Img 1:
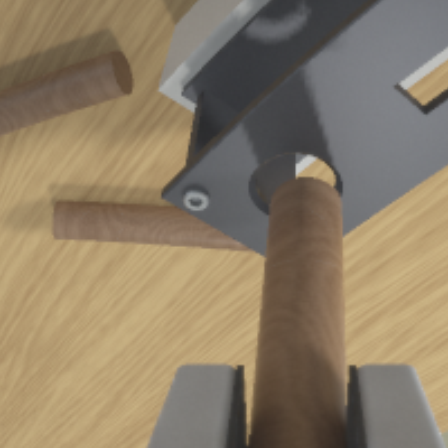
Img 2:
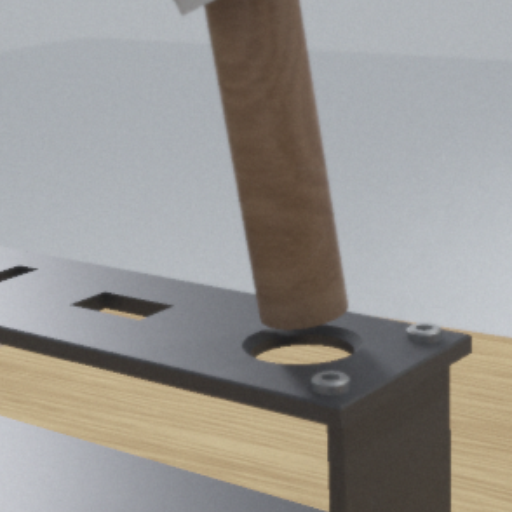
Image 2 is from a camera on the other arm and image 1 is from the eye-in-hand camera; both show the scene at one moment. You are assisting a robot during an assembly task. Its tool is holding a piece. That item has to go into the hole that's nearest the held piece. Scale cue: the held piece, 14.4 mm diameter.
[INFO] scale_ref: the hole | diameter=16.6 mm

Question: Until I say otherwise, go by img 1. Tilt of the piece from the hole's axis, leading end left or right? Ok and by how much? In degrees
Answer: 2 degrees right

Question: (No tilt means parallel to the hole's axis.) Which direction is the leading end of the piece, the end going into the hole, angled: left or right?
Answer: right

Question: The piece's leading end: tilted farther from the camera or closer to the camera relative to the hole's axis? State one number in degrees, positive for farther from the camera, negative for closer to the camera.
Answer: 7

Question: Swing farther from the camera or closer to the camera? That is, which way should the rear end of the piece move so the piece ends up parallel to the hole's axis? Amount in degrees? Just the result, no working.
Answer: 7 degrees farther

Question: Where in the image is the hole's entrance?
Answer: [295, 188]

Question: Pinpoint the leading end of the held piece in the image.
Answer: [306, 206]

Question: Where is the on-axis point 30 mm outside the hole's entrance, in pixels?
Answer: [295, 301]

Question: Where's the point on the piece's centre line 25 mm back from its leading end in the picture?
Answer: [303, 289]

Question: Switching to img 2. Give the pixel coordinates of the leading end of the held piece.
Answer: [304, 312]

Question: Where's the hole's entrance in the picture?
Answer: [302, 343]

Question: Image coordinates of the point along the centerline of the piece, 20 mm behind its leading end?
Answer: [284, 193]

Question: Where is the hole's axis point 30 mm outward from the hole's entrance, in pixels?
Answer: [295, 158]

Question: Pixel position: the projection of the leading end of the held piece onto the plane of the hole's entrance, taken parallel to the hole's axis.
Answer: [305, 338]

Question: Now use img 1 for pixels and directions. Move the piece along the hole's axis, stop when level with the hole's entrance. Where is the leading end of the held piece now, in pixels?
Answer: [305, 191]

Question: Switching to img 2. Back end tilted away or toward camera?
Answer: toward
